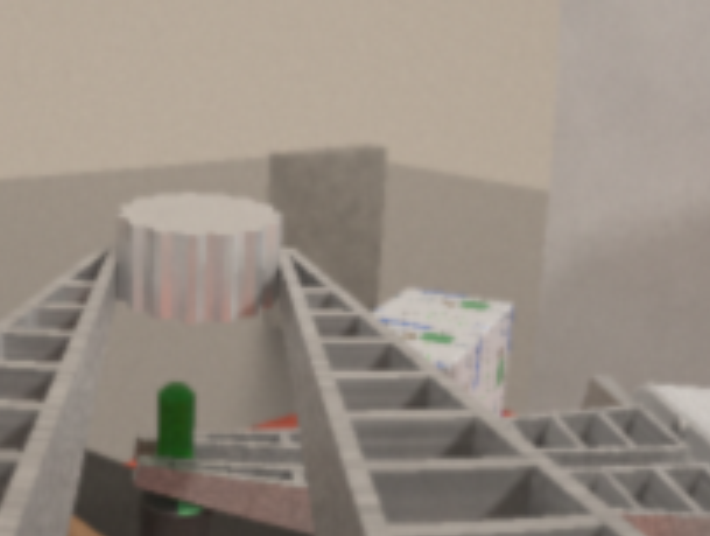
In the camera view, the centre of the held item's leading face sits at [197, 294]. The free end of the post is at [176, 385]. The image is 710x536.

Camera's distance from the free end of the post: 18.0 cm
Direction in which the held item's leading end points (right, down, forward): [-0.03, 0.99, 0.15]
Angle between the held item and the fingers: 90°
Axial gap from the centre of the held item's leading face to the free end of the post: 18 mm
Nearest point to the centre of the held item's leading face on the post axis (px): [178, 288]
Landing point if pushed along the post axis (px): [194, 393]
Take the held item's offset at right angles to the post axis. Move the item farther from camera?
Yes
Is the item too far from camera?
No
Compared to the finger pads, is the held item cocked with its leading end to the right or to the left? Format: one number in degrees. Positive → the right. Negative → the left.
0
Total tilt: 0°
